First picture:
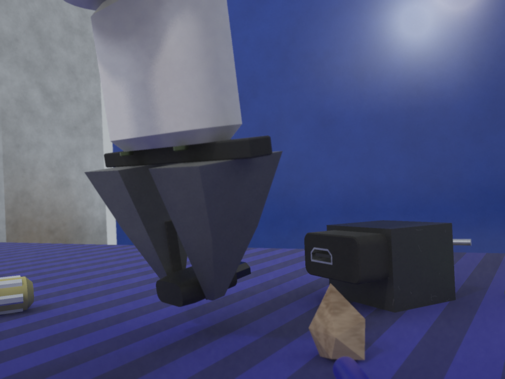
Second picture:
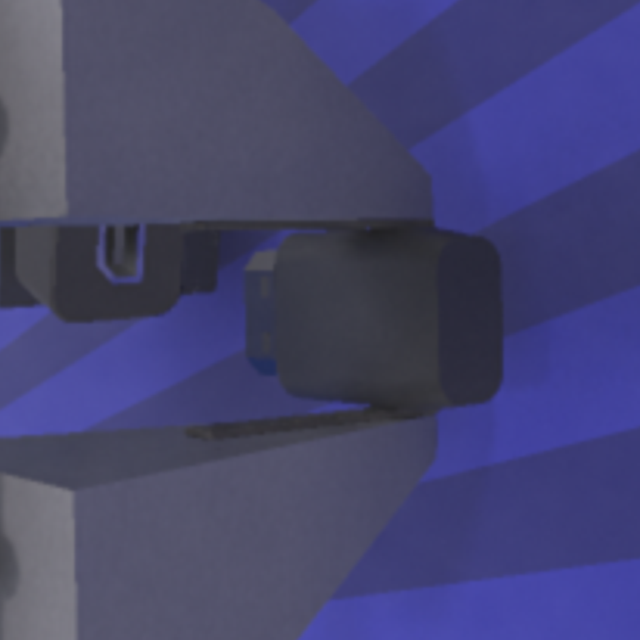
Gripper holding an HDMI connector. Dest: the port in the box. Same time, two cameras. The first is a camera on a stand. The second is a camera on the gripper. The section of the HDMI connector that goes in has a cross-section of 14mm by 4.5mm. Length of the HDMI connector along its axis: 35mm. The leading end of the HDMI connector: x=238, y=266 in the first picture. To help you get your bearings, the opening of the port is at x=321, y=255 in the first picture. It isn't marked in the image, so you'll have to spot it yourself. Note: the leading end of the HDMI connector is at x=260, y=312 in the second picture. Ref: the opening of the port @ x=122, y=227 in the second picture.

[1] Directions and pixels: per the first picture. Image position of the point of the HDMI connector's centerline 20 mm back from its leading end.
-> x=200, y=280
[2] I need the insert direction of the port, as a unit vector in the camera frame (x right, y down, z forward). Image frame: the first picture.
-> [0.88, -0.04, 0.47]
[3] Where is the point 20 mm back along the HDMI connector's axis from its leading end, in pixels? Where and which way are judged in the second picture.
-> x=372, y=317
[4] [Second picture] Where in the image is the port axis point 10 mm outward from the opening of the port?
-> x=150, y=246
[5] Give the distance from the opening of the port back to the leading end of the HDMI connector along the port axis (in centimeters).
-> 4.22
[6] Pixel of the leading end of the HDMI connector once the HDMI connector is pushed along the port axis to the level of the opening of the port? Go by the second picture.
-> x=122, y=217
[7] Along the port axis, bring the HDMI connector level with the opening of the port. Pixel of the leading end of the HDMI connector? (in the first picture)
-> x=322, y=255
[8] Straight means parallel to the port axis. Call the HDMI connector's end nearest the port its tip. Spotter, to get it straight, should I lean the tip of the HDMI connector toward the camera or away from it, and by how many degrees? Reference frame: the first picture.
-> Toward the camera, 15°
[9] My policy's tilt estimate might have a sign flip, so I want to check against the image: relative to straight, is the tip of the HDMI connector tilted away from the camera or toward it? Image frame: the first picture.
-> The tip is tilted away from the camera.
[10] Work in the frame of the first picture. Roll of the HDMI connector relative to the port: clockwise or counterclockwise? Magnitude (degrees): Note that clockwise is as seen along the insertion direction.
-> 3 degrees clockwise
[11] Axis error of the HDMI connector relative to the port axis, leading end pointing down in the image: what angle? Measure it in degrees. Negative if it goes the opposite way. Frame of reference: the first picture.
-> -11
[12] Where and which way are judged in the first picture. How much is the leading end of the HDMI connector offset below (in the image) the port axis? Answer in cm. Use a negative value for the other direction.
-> +0.02
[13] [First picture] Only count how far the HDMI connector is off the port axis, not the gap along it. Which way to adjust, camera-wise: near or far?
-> Far.
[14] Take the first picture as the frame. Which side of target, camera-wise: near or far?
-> Near.
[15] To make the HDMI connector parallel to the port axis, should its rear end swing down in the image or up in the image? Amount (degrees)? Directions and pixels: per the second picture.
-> 15 degrees down
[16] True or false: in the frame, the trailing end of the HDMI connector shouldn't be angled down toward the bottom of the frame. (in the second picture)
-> False
